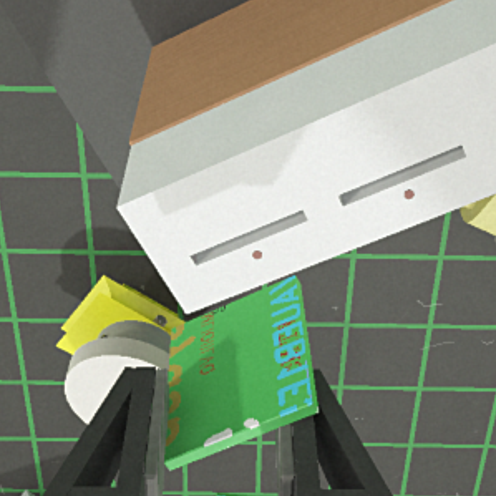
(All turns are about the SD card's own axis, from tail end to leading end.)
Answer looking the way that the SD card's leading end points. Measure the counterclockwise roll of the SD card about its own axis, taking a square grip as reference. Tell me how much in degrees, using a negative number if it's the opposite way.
+28
